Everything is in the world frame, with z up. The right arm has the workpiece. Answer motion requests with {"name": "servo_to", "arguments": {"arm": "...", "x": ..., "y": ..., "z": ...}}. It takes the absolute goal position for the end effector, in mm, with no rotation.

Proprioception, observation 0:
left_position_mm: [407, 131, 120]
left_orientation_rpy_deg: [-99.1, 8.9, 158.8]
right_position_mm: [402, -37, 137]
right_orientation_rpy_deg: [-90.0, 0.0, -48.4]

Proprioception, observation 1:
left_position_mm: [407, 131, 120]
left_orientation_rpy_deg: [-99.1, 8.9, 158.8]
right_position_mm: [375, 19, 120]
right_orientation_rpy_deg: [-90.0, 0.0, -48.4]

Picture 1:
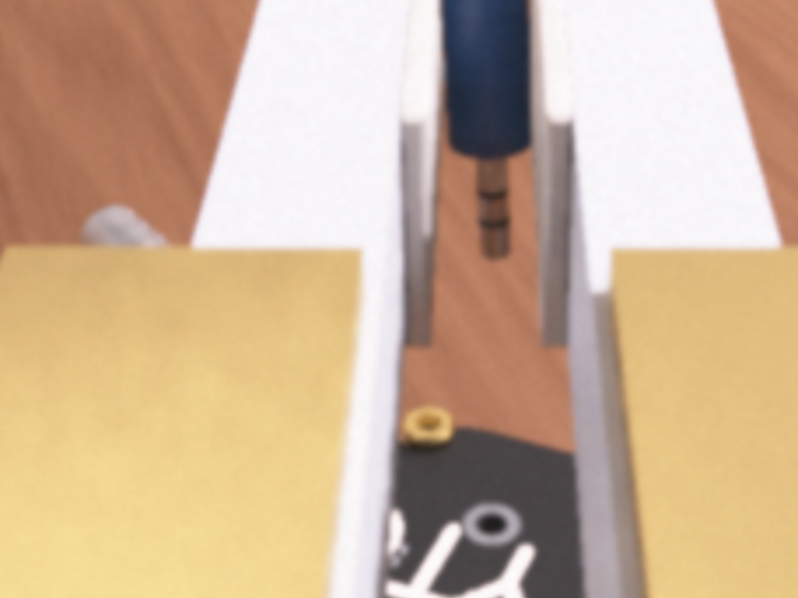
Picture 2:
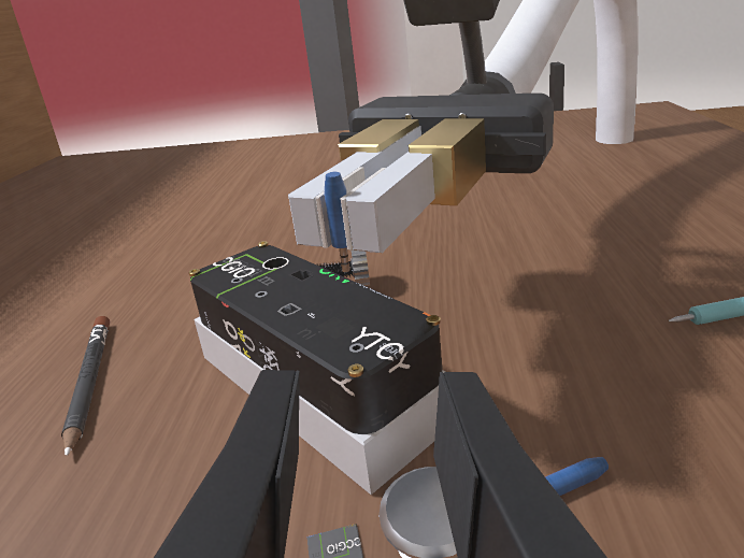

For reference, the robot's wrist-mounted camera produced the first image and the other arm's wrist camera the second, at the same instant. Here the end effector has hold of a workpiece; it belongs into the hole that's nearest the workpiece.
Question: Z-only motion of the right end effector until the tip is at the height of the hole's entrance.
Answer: {"name": "servo_to", "arguments": {"arm": "right", "x": 375, "y": 19, "z": 80}}

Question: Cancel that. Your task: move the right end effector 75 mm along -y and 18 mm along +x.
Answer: {"name": "servo_to", "arguments": {"arm": "right", "x": 393, "y": -56, "z": 120}}

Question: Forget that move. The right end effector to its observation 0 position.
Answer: {"name": "servo_to", "arguments": {"arm": "right", "x": 402, "y": -37, "z": 137}}
